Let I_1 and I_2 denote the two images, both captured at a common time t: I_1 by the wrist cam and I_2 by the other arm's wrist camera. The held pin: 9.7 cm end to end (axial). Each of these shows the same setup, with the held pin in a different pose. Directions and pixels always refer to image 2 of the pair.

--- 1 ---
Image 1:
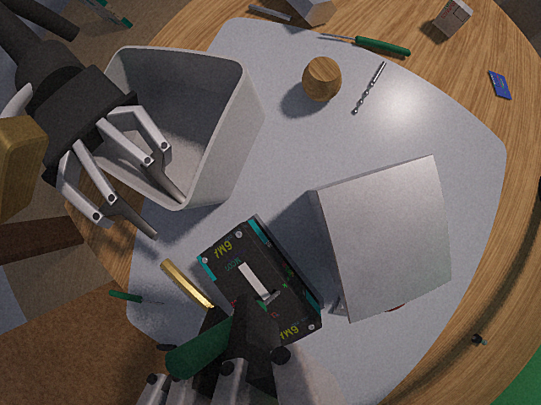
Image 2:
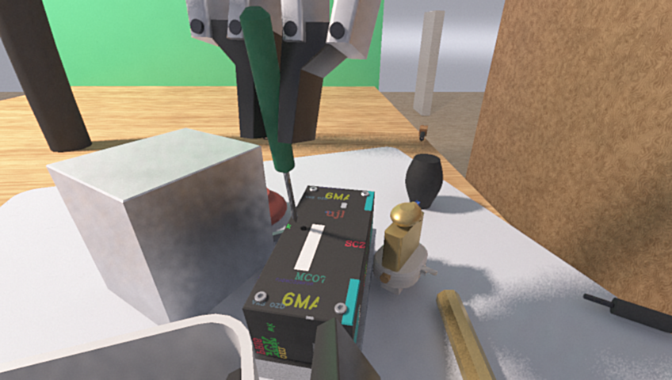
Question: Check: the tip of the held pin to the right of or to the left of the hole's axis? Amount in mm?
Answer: Left, 3.9 mm
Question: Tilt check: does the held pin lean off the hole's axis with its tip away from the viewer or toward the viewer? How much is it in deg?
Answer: Away, 12°
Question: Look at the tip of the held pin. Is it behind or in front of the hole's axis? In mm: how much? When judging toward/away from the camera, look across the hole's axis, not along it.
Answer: Behind, 2.2 mm
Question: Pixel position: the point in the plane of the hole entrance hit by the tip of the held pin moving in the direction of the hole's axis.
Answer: (296, 226)

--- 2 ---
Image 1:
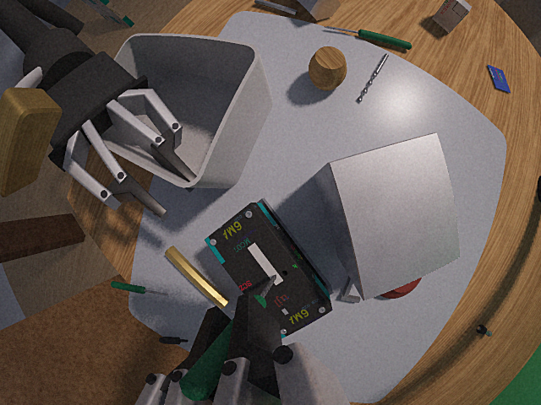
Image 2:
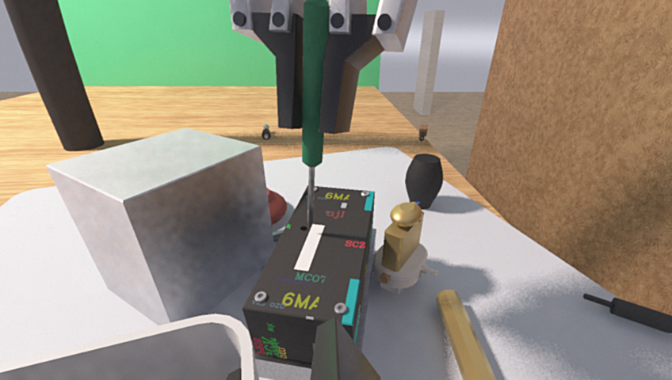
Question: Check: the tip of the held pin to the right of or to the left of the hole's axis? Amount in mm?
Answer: Right, 2.9 mm
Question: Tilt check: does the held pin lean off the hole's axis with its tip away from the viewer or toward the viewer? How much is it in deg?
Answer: Away, 2°
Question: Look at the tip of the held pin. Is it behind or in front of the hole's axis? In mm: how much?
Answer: In front, 4.2 mm
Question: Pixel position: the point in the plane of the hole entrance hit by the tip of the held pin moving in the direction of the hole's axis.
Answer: (310, 232)

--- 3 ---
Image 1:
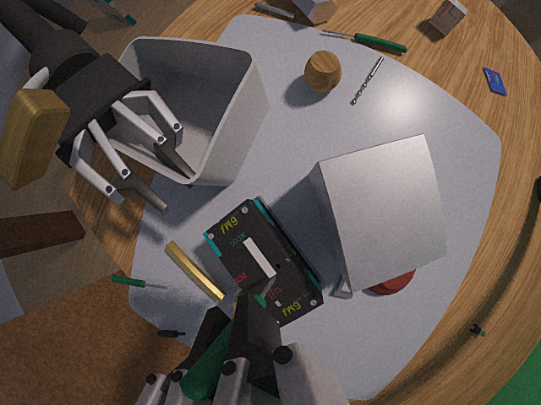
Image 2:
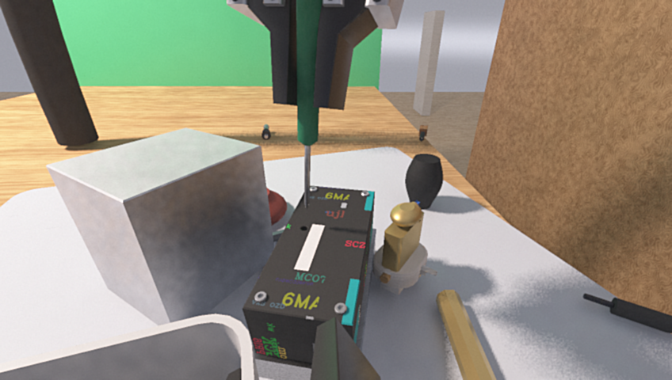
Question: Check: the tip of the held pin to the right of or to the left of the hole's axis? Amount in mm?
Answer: Right, 2.2 mm
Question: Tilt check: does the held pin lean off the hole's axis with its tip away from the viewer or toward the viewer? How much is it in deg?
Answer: Away, 2°
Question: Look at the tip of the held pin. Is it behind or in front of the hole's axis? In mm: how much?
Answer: Behind, 1.6 mm
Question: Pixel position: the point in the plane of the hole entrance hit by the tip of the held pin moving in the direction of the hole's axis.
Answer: (308, 225)
